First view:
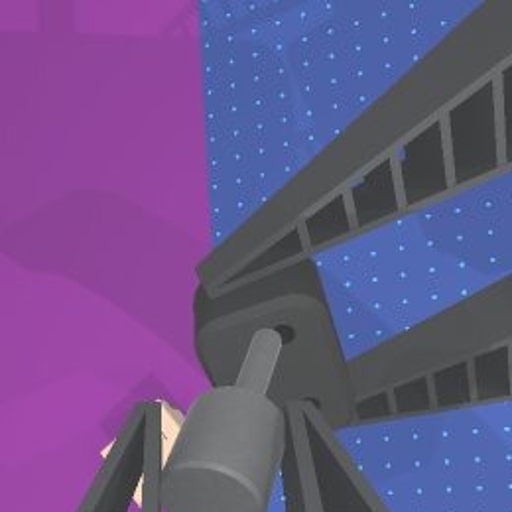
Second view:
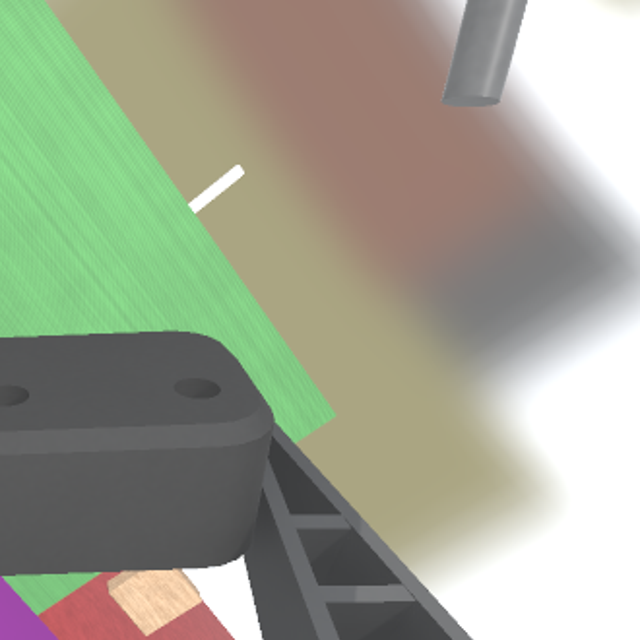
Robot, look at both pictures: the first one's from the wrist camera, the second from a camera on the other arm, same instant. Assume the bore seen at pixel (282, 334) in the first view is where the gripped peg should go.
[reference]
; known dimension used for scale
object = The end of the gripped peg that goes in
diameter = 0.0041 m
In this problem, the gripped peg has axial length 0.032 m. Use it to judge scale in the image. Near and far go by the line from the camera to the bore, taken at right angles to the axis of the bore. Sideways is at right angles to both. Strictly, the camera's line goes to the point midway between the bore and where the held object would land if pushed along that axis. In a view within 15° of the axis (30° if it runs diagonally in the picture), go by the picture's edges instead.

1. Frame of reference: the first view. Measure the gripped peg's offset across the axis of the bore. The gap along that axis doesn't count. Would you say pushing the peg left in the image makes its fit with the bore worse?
Yes
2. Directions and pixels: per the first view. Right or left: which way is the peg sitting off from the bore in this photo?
left
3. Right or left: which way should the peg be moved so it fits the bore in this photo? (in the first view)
right
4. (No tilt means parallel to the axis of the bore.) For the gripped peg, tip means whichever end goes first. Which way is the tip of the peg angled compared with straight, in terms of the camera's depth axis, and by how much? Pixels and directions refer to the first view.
Away from the camera, 5°
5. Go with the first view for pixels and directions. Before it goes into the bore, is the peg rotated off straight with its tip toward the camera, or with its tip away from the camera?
It's rotated with its tip away from the camera.
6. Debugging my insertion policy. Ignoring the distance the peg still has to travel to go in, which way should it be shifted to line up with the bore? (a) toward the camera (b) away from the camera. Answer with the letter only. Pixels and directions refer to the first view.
b
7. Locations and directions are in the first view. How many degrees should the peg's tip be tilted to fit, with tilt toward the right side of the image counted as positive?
-16°
